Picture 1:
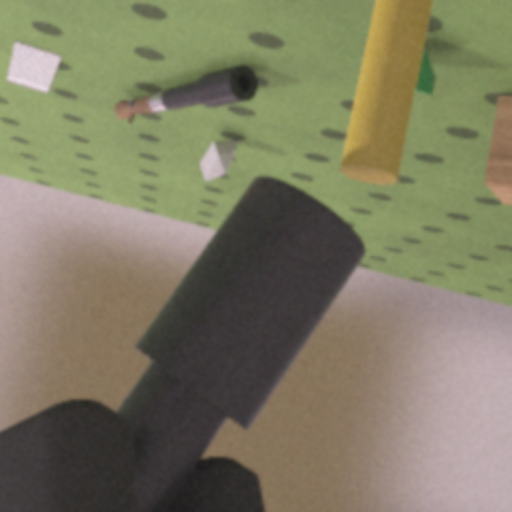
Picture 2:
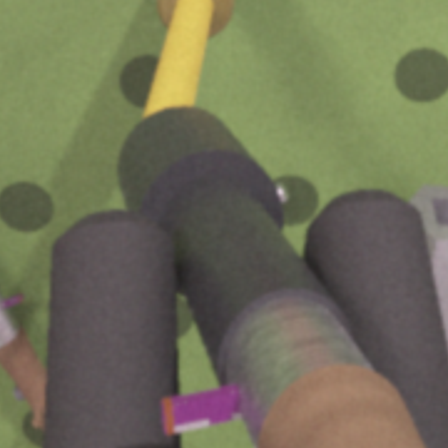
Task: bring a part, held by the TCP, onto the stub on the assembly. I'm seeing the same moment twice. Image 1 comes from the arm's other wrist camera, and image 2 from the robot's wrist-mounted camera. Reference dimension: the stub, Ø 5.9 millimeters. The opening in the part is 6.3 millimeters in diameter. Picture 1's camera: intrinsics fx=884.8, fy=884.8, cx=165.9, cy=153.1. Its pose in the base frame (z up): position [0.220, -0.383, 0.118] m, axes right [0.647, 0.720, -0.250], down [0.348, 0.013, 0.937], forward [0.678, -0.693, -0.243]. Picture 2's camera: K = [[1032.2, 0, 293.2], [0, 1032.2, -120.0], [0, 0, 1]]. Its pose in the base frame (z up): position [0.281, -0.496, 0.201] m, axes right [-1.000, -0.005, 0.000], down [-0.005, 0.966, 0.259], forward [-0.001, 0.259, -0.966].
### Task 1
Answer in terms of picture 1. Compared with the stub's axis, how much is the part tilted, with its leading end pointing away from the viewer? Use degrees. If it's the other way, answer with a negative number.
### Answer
+3
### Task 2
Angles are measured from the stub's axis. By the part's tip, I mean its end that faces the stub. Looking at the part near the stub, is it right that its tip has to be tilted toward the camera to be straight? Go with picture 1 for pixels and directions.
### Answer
Yes
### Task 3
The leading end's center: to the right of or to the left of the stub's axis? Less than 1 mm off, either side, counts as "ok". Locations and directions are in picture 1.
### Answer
Left
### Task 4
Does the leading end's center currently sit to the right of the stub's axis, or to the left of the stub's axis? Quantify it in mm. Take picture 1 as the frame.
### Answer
Left, 4.9 mm
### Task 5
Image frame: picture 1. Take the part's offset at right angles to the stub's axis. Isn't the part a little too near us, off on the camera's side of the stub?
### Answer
Yes
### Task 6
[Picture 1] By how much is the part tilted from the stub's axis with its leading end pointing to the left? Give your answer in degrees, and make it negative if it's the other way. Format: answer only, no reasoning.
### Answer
-21
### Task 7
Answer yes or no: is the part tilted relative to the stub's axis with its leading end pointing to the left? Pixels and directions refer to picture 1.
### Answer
No
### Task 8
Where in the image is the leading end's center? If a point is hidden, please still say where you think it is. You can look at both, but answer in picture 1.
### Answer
[310, 214]
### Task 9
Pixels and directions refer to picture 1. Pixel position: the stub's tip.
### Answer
[368, 175]
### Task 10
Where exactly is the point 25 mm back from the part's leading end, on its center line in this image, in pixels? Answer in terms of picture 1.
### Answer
[167, 421]
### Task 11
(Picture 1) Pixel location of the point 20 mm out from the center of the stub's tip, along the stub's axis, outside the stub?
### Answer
[328, 366]
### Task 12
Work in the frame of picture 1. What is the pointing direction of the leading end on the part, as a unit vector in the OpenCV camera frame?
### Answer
[0.59, -0.78, 0.21]
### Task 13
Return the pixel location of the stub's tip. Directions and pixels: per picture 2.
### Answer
[154, 167]
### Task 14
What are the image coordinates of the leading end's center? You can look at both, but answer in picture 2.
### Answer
[178, 165]
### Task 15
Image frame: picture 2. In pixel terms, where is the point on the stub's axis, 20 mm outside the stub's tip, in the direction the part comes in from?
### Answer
[128, 275]
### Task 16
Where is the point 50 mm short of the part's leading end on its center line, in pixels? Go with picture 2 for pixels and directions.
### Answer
[288, 362]
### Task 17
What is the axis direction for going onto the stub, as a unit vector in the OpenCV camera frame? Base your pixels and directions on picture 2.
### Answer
[0.00, -0.26, 0.97]
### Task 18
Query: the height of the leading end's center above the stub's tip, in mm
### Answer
5.6 mm
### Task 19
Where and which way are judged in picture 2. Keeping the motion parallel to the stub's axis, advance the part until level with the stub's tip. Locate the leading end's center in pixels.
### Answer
[184, 140]
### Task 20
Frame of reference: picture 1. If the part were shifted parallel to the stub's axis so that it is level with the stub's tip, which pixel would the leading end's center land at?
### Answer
[321, 162]
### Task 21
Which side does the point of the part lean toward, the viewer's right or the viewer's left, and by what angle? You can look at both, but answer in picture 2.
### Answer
The viewer's left, 10°
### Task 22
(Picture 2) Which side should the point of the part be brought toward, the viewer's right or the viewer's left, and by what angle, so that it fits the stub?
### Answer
The viewer's right, 10°
